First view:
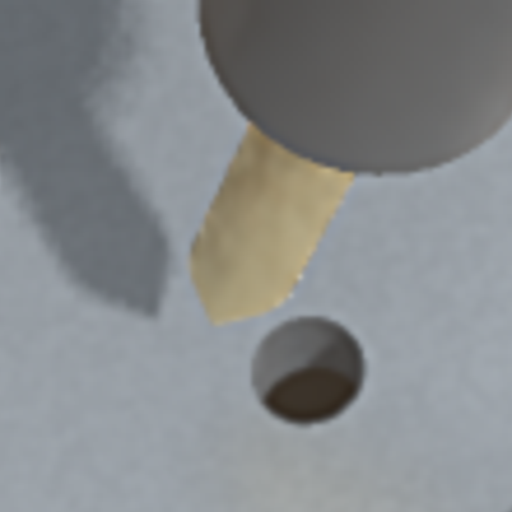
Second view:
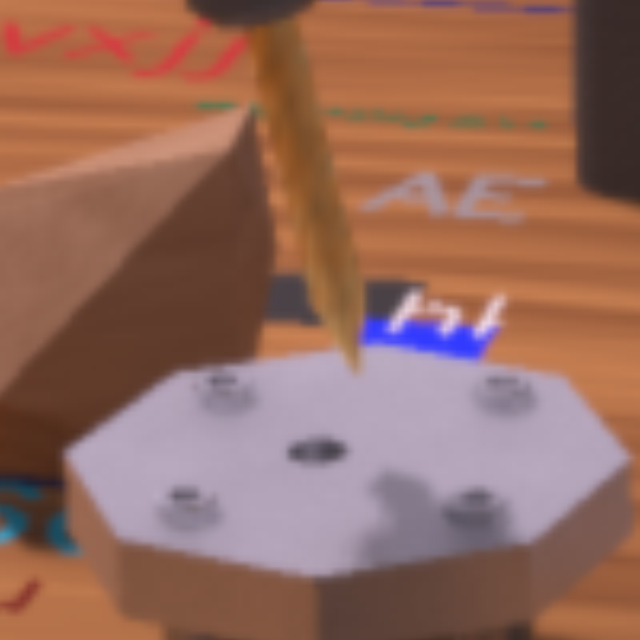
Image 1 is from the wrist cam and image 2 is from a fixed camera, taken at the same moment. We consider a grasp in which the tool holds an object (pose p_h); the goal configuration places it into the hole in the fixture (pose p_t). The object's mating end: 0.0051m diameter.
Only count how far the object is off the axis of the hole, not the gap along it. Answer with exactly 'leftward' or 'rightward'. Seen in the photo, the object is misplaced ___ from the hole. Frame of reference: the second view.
rightward

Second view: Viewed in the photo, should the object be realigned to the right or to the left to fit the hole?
Left

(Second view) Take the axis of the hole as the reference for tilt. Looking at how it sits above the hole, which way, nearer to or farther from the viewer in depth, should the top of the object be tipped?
Toward the viewer

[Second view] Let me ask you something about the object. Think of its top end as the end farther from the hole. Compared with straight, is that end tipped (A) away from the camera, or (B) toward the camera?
A

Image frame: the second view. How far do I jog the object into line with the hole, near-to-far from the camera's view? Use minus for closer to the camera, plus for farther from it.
+1.1 mm

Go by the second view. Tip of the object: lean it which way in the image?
Left
